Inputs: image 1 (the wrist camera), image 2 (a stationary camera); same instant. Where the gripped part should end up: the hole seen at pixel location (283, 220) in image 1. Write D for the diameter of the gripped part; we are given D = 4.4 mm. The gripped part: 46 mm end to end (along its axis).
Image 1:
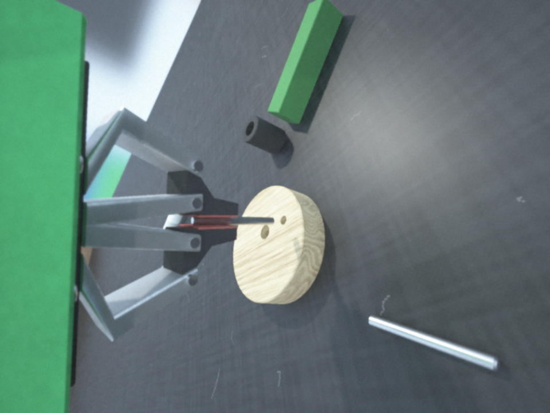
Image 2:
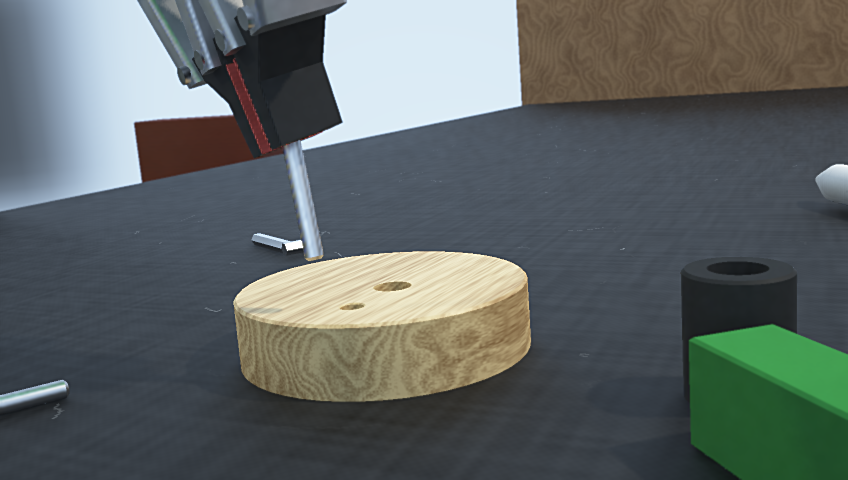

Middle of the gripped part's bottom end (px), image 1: (273, 220)
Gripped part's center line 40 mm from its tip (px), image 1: (204, 220)
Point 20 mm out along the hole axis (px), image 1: (255, 212)
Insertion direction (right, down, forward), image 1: [0.78, 0.24, 0.57]
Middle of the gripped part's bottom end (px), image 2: (315, 259)
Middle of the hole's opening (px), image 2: (351, 306)
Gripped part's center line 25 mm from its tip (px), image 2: (293, 152)
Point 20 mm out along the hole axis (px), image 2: (344, 221)
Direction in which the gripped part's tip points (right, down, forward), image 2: [0.20, 0.98, 0.01]
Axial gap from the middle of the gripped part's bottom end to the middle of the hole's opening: 11.9 mm
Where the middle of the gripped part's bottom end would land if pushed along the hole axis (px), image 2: (320, 310)
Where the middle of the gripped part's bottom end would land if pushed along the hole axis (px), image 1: (289, 225)
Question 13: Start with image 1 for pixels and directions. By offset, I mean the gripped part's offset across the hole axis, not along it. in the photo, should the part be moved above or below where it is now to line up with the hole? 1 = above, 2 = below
1
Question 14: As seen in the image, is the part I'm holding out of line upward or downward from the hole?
downward
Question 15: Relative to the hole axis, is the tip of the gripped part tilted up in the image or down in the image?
Up
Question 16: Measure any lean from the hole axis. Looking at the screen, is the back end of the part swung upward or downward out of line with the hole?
downward
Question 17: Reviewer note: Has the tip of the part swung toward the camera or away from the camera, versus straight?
The tip has swung 2.1° away from the camera.
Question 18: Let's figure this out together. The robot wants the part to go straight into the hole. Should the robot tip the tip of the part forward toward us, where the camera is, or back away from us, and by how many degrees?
Forward toward us, 2.1 degrees.
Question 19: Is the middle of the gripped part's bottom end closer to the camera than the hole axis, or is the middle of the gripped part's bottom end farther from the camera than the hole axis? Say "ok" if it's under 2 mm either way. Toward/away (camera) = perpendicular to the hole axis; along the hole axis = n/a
Closer
